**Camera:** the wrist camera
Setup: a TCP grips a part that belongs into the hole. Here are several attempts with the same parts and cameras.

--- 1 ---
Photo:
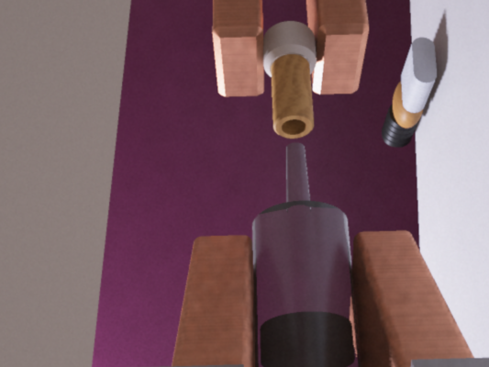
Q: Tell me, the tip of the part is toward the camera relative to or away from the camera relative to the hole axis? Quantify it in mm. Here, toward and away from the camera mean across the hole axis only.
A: 0.0 mm

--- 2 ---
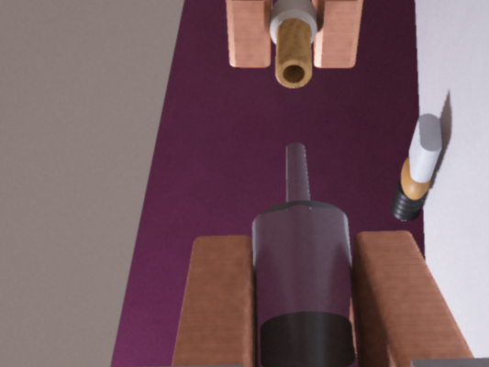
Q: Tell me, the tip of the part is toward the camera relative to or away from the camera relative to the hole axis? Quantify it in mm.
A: toward, 1.9 mm

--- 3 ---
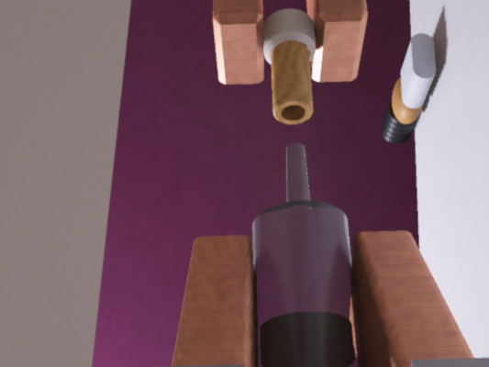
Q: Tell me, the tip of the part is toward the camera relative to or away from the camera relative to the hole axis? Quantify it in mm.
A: 0.0 mm

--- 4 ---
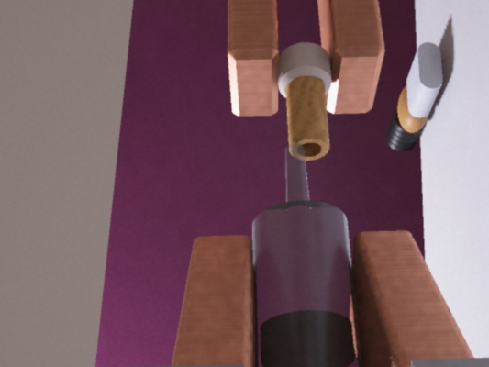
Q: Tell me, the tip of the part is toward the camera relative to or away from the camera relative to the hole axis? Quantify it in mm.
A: toward, 1.8 mm

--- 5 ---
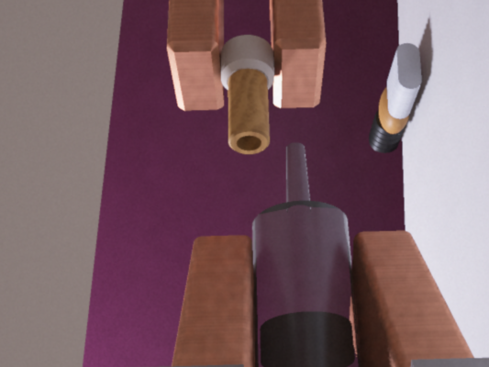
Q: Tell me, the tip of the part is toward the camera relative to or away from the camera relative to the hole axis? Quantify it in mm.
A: away, 0.7 mm
